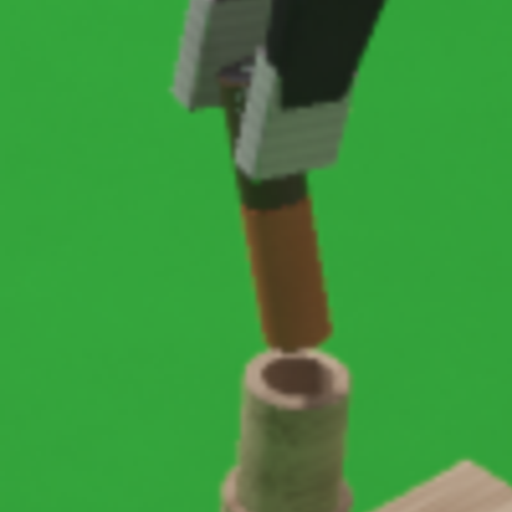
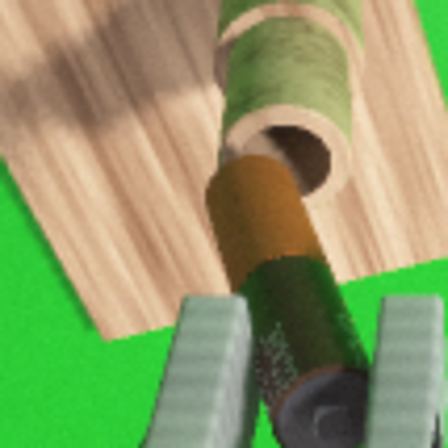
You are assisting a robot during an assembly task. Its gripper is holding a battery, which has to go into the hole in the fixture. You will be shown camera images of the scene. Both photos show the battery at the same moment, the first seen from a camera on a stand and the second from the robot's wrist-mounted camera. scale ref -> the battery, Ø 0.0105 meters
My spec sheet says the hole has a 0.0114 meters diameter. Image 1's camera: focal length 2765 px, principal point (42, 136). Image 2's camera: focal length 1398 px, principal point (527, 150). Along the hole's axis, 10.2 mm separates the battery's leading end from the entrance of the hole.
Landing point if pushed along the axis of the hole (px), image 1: (293, 393)
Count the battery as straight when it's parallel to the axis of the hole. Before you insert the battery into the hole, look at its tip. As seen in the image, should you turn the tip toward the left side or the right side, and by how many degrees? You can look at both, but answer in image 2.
The right side, 11 degrees
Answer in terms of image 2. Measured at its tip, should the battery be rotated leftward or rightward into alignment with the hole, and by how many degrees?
Rightward, 11°
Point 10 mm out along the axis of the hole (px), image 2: (283, 211)
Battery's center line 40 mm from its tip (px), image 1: (256, 94)
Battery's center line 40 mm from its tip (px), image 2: (320, 391)
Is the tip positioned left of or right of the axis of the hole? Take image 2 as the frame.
Left
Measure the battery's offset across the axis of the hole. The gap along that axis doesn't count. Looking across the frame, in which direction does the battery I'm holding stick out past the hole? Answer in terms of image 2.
To the left.
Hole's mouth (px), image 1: (298, 376)
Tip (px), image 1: (298, 337)
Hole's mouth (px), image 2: (285, 162)
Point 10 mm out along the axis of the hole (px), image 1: (303, 322)
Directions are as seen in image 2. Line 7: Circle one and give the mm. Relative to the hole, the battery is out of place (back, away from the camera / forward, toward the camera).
Forward, toward the camera, 3 mm
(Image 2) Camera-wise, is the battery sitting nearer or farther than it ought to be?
nearer
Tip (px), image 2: (250, 193)
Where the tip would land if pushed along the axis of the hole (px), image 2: (253, 144)
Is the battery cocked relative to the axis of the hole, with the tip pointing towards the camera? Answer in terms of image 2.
No
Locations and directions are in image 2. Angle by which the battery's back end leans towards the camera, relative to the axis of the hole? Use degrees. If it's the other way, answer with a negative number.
+9
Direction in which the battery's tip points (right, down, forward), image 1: [0.19, 0.91, 0.37]
